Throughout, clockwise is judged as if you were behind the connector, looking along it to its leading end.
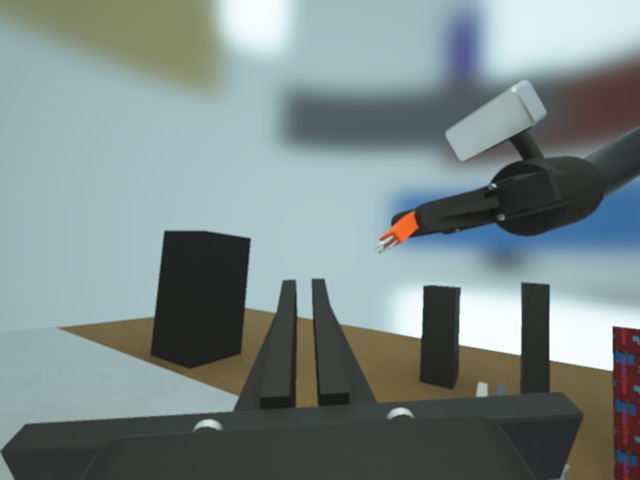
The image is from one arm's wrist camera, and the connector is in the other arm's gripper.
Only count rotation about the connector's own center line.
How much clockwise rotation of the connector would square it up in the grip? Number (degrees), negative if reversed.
-7
